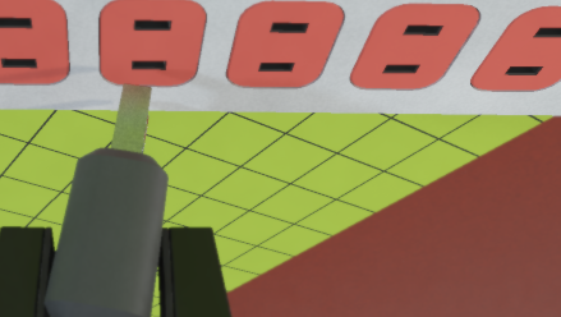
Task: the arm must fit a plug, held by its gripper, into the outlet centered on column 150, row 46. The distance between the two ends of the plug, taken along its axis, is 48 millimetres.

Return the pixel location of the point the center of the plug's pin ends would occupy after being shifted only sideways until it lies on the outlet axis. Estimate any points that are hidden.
[151, 64]
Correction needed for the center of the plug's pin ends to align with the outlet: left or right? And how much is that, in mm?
Right, 3.5 mm
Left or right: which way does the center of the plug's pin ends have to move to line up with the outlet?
Right
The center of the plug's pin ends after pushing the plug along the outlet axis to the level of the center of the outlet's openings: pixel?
[136, 81]
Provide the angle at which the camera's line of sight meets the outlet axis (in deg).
47°
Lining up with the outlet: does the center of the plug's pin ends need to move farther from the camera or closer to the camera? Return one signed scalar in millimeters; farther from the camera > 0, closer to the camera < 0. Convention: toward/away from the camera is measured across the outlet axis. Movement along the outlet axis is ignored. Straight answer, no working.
-12.1
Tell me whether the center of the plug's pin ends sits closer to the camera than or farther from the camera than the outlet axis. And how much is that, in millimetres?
Farther, 12.1 mm
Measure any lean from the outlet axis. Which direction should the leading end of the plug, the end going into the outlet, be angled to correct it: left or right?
left
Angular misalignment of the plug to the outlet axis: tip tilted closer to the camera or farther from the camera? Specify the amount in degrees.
Closer, 8°
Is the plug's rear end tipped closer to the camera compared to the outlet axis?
No
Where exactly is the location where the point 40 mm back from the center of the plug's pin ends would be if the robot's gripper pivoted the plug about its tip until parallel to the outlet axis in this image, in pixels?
[141, 280]
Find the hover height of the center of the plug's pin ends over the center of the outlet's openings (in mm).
5.4 mm
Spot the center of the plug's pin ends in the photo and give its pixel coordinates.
[136, 100]
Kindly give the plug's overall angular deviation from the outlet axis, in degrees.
13°
